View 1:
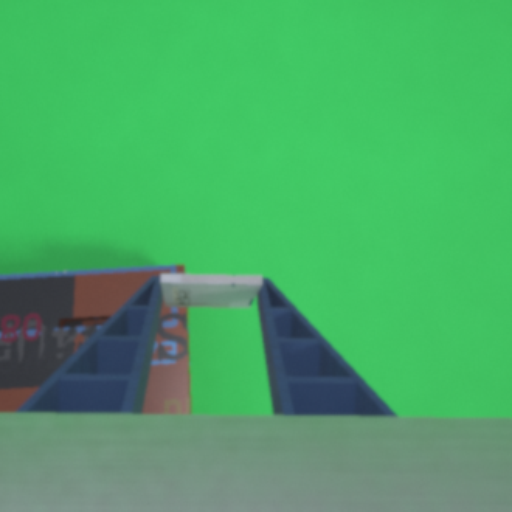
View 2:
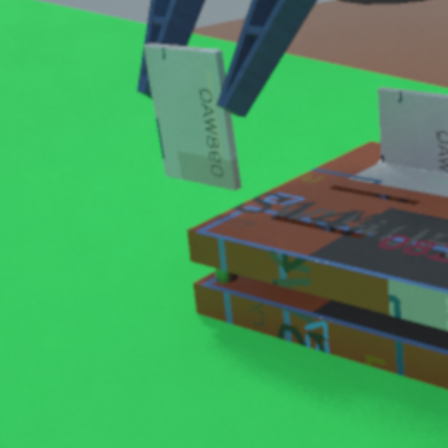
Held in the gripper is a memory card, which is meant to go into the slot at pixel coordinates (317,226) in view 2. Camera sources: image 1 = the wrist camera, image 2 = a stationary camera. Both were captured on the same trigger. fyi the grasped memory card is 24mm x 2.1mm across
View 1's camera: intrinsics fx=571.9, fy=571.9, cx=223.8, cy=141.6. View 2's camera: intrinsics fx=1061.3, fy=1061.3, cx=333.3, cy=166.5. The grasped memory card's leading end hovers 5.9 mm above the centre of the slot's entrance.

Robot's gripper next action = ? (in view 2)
Tilt the memory card's rear end 2° right, pivoting on its leading end. Roll it 4° counterclockwise, as seen from its rear end. Move the memory card 25 mm right and 20 mm to the near side. Then push it straight in.
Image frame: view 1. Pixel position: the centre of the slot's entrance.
(101, 320)
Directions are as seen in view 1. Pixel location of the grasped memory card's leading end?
(207, 303)
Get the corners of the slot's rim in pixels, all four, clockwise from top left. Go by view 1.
(58, 318), (143, 313), (143, 322), (58, 328)
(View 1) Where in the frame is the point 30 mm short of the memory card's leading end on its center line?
(211, 280)
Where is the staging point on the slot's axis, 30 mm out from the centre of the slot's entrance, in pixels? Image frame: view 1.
(79, 304)
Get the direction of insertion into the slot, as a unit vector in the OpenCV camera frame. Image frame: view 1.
[-0.02, 0.41, 0.91]
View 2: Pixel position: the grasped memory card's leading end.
(202, 182)
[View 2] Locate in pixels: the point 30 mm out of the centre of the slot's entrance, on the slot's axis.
(307, 93)
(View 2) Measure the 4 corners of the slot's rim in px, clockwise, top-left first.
(270, 218), (277, 215), (366, 234), (359, 238)
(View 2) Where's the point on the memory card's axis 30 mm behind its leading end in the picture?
(183, 56)
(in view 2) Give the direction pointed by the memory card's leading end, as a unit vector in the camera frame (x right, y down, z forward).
[0.11, 0.94, 0.32]
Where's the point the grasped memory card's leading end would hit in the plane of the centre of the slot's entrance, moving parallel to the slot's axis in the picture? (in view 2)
(205, 206)
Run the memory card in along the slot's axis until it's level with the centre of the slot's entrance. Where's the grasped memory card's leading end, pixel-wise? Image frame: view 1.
(208, 307)
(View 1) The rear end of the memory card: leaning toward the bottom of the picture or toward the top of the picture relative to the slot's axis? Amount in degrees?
Up, 2°
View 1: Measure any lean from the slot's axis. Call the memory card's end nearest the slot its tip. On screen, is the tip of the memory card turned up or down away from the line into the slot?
down
